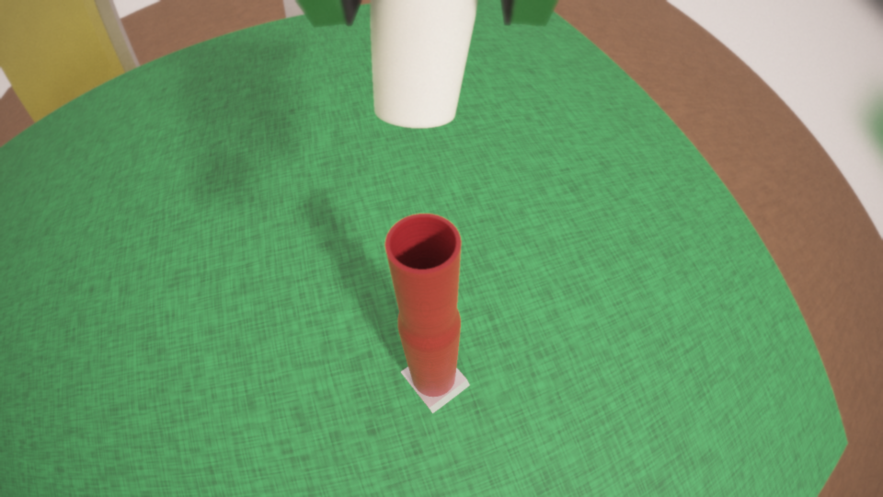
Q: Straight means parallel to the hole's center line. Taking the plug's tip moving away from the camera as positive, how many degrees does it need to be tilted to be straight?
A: 8°

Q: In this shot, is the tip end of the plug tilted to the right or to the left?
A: It's tilted to the left.

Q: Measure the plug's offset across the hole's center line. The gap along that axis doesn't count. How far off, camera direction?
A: 0.9 mm too far from the camera.

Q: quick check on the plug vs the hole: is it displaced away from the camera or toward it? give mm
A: away from the camera, 0.9 mm
